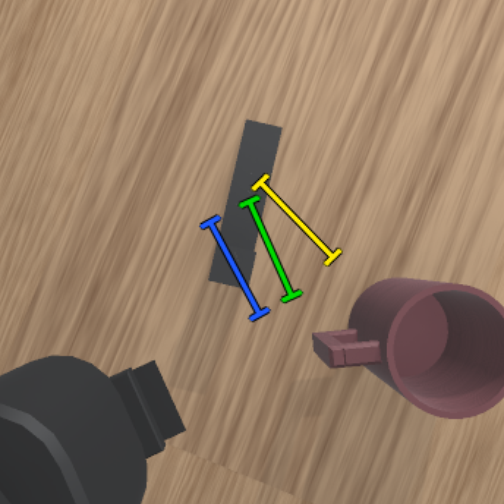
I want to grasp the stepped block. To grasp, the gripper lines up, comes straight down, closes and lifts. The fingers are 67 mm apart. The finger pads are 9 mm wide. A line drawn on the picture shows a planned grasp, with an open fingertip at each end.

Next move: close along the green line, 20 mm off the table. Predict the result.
The fingers miss it, and close on air.
